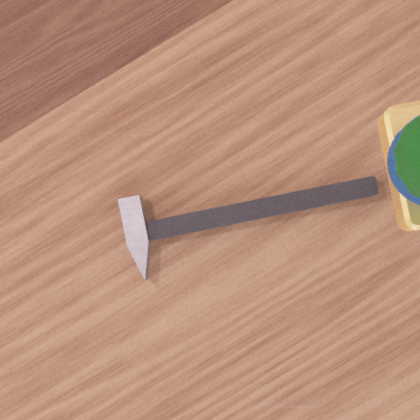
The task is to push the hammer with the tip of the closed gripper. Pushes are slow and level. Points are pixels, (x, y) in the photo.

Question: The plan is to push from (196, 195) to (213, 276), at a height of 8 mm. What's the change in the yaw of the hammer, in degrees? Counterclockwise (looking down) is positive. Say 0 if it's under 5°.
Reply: -55
